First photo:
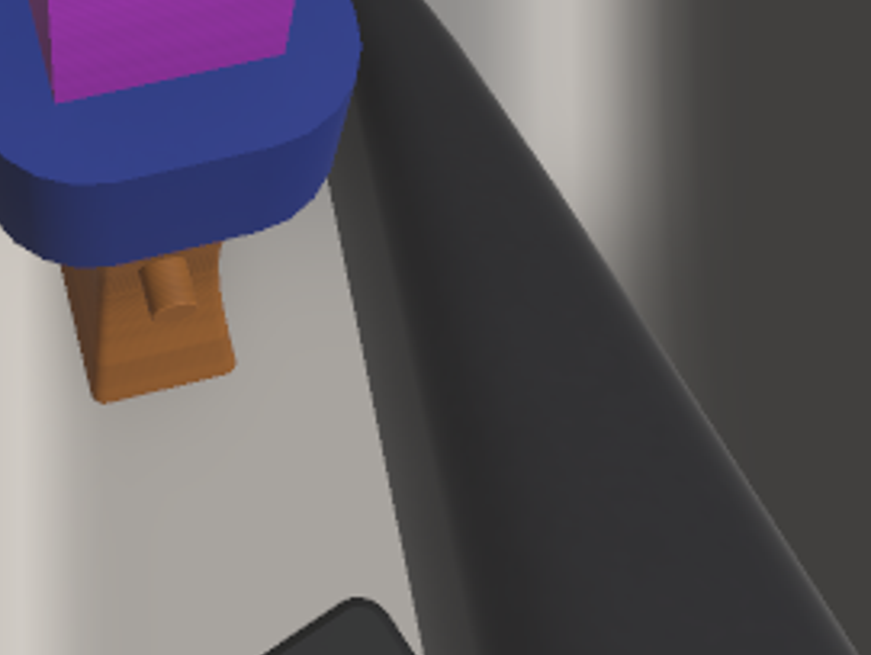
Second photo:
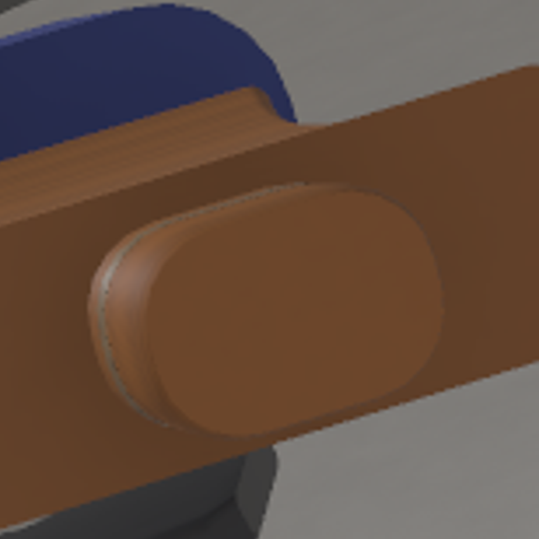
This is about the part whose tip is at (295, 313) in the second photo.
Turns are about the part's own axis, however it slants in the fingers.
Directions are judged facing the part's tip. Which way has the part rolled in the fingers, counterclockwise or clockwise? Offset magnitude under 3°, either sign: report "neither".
clockwise
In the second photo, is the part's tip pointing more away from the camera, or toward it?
toward
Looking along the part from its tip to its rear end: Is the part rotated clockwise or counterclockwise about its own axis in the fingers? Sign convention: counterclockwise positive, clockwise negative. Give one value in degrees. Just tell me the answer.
-14
